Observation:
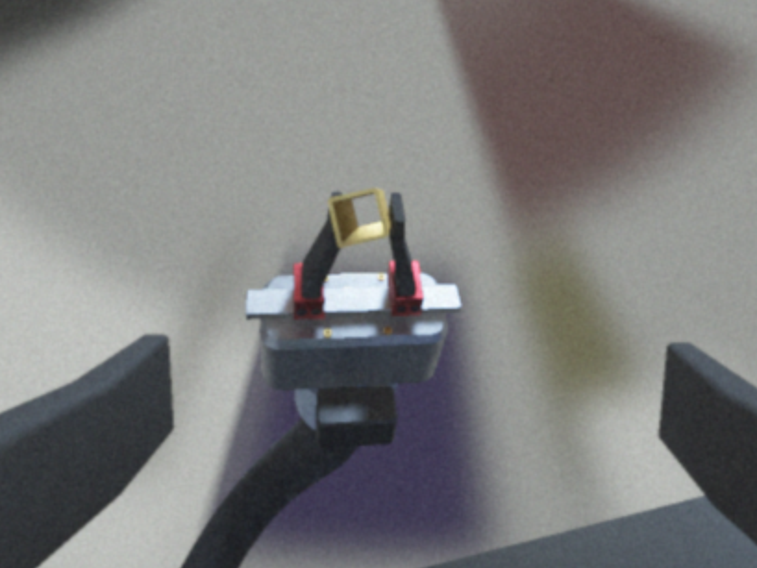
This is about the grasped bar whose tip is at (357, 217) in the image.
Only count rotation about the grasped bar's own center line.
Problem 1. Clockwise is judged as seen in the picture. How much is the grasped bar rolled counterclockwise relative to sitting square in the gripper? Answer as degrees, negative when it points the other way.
+14
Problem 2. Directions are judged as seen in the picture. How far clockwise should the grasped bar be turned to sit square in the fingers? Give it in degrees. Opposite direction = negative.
+14
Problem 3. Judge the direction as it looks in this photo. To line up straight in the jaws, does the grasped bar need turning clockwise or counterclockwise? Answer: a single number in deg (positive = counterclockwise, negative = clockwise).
-14
